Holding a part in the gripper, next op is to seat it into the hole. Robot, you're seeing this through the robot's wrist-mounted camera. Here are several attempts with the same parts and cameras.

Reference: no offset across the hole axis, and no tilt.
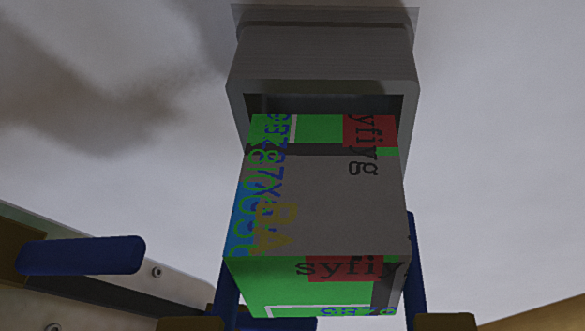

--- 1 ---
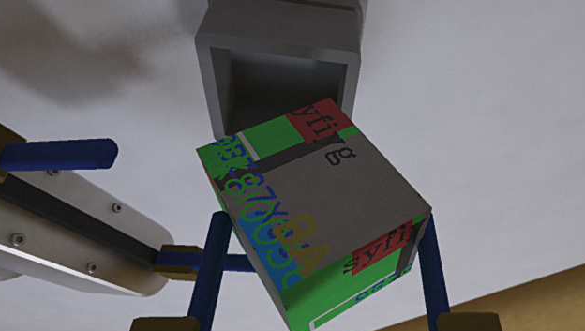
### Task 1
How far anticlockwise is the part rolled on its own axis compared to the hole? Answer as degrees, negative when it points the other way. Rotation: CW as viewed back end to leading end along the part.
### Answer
7
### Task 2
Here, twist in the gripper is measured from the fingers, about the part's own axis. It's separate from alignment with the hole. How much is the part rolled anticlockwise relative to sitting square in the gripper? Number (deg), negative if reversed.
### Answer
-1
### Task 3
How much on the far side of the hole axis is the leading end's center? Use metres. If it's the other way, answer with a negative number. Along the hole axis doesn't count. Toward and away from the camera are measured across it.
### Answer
-0.0074
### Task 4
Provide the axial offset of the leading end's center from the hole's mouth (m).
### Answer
0.0451 m

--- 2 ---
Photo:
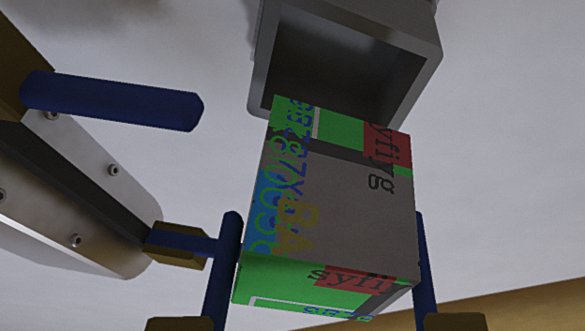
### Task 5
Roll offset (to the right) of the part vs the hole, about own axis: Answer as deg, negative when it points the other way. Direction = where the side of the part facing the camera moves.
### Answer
-1
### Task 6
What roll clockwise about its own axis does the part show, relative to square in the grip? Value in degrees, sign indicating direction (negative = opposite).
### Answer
19
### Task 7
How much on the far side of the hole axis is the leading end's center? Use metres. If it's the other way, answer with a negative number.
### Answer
0.0091
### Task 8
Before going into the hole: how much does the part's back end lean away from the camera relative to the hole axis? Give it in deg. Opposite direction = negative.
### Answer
3
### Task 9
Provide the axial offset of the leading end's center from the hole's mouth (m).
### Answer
0.0289 m

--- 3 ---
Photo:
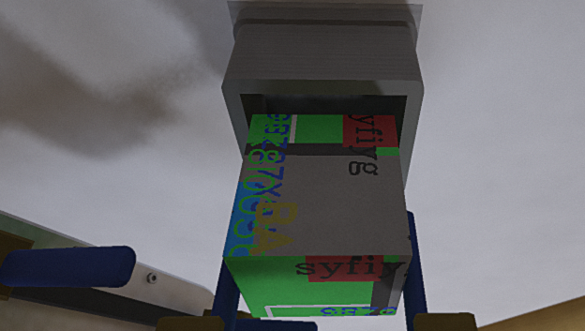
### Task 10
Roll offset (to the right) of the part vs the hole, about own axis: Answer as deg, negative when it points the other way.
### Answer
0
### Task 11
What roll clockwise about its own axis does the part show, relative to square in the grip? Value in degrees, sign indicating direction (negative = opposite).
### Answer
0
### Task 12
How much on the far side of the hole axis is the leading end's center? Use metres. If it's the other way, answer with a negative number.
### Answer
0.0029
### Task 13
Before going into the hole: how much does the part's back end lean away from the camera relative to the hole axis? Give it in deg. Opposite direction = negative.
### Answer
0
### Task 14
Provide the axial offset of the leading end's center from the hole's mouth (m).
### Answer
0.0015 m

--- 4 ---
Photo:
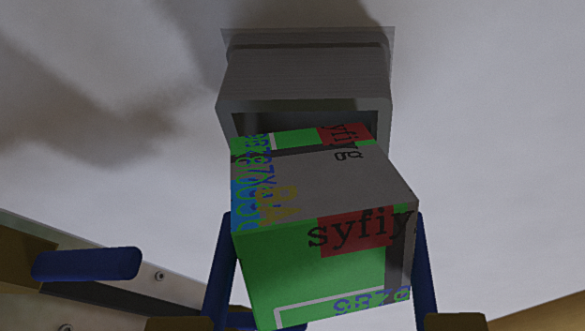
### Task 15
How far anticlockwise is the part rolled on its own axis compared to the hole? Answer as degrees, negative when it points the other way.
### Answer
-2
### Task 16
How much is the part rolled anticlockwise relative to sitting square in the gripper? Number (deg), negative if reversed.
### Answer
2
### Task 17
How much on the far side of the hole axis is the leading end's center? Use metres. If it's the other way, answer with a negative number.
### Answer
-0.0026
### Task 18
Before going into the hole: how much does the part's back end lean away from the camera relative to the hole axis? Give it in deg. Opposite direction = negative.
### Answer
-19
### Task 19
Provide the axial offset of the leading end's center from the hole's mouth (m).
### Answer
0.0139 m

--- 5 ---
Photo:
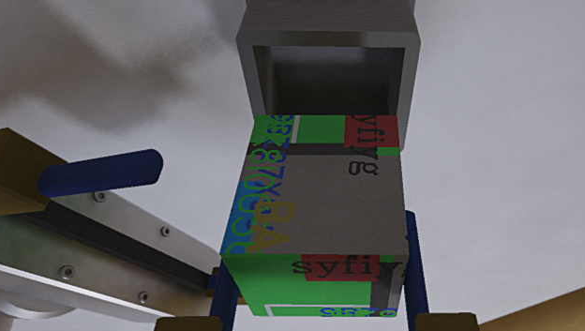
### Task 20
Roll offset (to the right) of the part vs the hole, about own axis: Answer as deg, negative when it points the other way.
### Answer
-2
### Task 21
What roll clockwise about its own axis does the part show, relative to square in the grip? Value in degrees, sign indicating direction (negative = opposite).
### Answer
-2
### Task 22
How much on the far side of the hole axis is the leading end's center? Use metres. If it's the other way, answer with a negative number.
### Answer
0.0072
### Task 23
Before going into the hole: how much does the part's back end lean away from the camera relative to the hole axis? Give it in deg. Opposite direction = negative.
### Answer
1
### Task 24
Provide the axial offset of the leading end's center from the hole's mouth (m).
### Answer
0.0252 m
